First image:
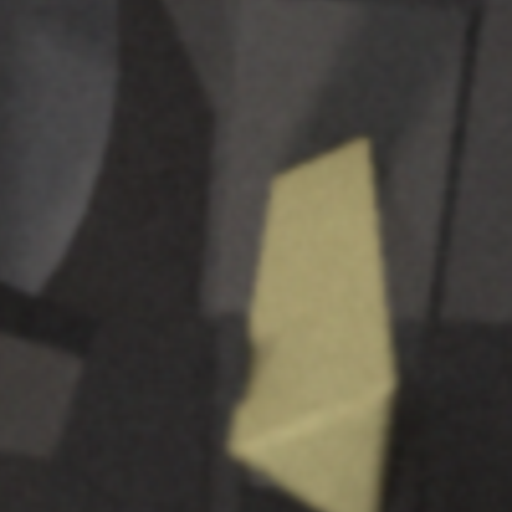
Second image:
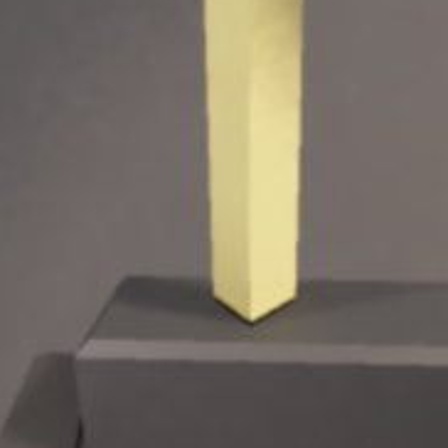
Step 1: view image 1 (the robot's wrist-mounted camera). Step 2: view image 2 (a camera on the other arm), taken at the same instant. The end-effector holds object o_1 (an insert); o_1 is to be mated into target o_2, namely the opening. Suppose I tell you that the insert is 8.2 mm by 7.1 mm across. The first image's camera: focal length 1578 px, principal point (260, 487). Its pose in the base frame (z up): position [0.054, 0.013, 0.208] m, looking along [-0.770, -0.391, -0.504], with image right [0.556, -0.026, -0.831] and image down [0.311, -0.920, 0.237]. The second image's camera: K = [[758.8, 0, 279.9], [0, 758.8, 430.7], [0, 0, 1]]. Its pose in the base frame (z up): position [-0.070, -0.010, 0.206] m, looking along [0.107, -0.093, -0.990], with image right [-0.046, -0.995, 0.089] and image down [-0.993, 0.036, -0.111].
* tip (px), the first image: (332, 183)
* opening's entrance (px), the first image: (332, 182)
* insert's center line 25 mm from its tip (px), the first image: (331, 263)
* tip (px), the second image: (253, 306)
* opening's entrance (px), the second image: (252, 308)
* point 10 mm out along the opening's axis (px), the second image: (252, 206)
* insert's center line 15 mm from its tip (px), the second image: (252, 147)
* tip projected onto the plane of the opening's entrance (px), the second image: (253, 308)
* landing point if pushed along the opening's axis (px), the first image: (332, 182)

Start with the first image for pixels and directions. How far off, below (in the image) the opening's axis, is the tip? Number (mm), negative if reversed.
0.0

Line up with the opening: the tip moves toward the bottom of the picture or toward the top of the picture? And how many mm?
0.0 mm

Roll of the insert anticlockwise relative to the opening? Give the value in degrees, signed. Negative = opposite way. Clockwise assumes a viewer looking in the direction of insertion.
0

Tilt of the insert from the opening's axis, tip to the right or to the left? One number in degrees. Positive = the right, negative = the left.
0

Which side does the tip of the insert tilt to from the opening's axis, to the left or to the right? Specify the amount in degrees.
0°
